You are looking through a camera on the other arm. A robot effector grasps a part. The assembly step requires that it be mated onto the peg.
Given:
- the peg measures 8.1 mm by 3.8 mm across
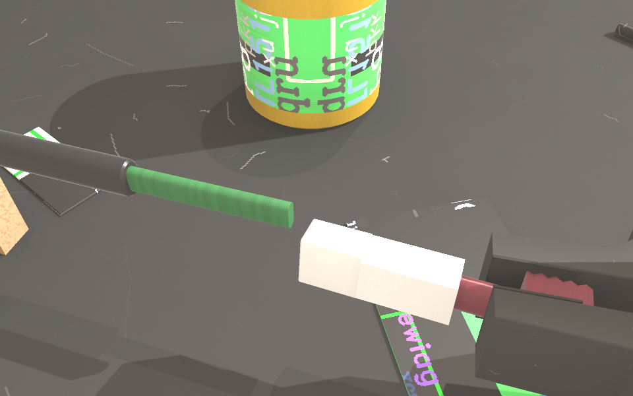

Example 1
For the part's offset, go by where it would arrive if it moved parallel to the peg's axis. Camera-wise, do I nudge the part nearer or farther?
nearer
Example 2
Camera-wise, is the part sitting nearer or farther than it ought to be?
farther
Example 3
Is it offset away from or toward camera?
Away
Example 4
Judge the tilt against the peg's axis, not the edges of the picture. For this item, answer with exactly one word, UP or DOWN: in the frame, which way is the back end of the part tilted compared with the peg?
DOWN
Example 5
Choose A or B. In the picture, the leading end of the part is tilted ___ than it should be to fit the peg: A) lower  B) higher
B
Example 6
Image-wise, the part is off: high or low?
Low
